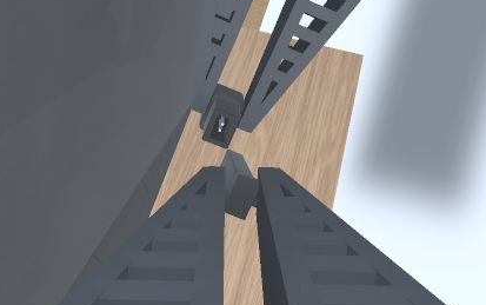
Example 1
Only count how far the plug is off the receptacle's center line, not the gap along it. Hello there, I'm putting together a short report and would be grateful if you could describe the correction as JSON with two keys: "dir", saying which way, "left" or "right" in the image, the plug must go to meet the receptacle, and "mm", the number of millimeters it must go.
{"dir": "left", "mm": 3}
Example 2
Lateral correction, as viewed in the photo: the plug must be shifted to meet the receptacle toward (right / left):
Left
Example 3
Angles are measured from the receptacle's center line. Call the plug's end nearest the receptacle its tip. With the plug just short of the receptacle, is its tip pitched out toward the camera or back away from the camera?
Back away from the camera
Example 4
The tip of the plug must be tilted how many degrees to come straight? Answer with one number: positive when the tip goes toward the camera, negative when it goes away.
+9.2°
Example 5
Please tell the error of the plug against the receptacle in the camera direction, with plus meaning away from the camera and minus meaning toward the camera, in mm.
+5 mm
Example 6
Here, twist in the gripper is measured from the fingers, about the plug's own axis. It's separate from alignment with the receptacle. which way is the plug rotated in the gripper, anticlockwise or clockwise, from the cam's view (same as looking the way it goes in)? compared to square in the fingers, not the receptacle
clockwise
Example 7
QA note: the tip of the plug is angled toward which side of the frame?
Left
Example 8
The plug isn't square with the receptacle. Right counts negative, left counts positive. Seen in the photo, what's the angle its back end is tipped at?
-4.6°
